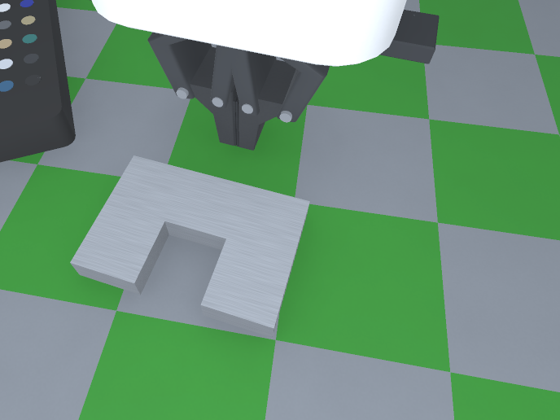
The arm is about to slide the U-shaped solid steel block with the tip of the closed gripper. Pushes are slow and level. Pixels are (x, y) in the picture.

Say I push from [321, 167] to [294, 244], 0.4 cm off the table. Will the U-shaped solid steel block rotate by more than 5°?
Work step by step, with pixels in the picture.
In the picture, it goes mostly down.
The center of mass is at [198, 232].
The push's line passes right of the center of mass.
Pushing down, right of the center of mass, turns it clockwise.
Answer: Yes
